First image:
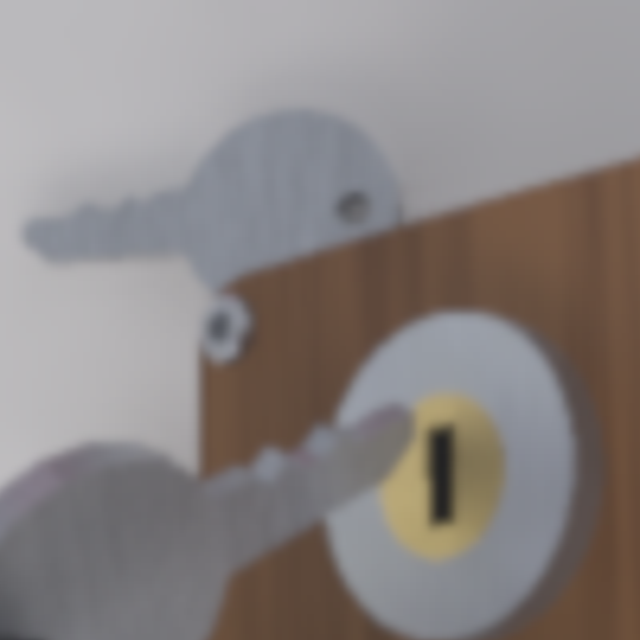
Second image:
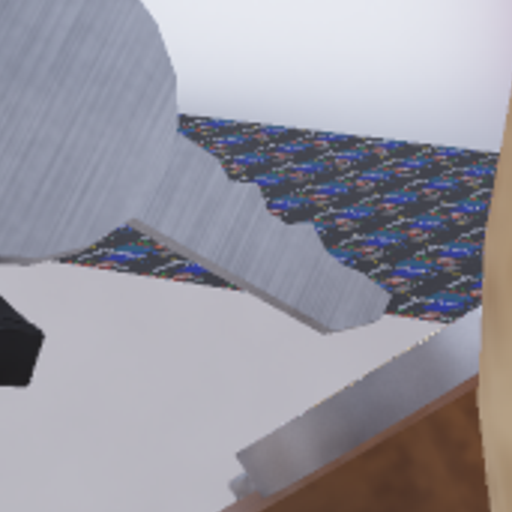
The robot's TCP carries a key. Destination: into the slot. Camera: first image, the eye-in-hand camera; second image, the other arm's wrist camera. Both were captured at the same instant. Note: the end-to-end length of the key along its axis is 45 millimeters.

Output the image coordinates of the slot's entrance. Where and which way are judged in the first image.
(441, 475)

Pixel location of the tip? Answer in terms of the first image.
(406, 418)

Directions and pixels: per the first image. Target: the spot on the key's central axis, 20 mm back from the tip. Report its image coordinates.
(210, 531)

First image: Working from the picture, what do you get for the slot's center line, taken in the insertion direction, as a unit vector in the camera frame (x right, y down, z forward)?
[0.63, 0.00, 0.77]

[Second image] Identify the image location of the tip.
(380, 309)

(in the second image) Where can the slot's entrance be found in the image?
(383, 364)

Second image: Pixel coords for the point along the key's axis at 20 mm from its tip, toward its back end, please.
(151, 177)

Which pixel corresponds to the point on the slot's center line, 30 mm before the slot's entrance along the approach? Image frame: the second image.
(165, 20)

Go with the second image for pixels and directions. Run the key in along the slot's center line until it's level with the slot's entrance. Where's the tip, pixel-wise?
(405, 350)

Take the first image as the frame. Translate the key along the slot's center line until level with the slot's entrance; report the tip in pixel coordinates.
(438, 424)

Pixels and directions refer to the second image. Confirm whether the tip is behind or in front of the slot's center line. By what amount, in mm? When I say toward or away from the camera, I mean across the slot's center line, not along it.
3.7 mm behind

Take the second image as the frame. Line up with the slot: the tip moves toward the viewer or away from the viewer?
toward

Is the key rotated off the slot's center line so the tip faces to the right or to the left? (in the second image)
right

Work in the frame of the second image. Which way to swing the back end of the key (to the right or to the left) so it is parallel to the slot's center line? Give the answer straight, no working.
right

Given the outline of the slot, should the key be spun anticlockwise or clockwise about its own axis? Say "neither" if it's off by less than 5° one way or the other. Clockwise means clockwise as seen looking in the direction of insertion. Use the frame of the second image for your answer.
anticlockwise

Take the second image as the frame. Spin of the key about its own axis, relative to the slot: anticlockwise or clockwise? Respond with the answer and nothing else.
clockwise

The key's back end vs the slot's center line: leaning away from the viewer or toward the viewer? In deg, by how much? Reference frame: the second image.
19° toward

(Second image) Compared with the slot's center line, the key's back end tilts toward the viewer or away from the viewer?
toward

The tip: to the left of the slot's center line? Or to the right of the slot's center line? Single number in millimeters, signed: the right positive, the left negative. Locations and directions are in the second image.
2.1

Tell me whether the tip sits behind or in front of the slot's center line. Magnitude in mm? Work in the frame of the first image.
1.3 mm behind

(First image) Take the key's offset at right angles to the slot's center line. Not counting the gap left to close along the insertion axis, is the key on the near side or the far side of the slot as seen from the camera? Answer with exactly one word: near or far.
far
